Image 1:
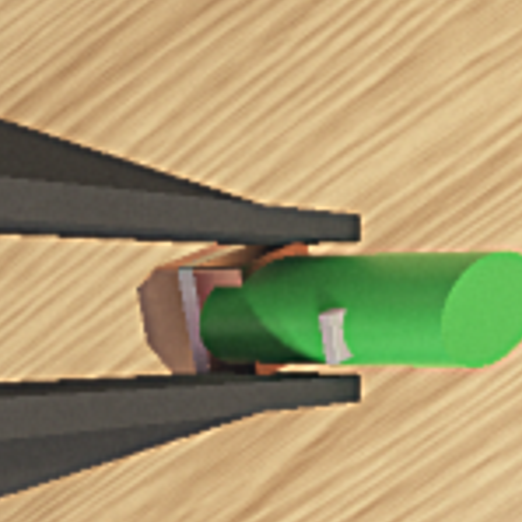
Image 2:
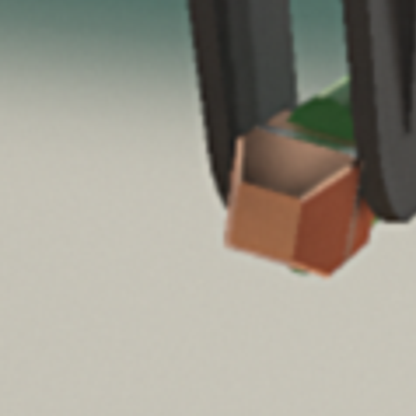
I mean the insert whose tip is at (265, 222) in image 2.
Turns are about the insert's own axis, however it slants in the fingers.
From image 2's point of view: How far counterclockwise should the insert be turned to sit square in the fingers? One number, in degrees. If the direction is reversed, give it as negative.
15.3
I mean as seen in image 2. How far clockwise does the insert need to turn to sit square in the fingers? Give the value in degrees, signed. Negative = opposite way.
-15.3
